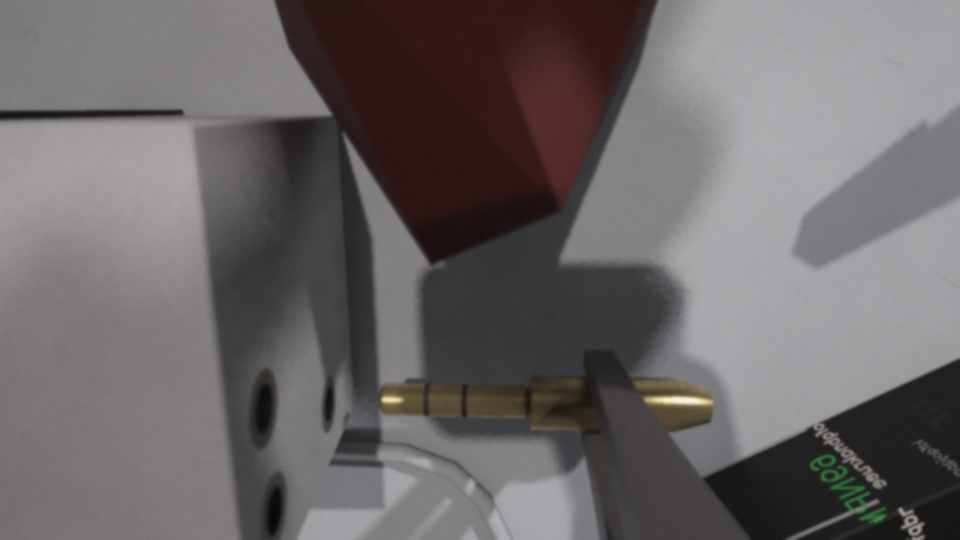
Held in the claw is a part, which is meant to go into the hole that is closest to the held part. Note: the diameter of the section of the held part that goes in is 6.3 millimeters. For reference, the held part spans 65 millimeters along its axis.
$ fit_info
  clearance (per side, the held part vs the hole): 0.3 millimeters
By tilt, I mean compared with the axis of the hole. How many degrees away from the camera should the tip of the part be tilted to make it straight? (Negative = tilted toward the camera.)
-2°
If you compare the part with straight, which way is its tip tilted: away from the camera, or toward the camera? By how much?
Away from the camera, 2 degrees
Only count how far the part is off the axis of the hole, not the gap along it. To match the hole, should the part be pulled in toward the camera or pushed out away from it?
Pulled in
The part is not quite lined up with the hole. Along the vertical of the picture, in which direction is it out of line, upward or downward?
Upward
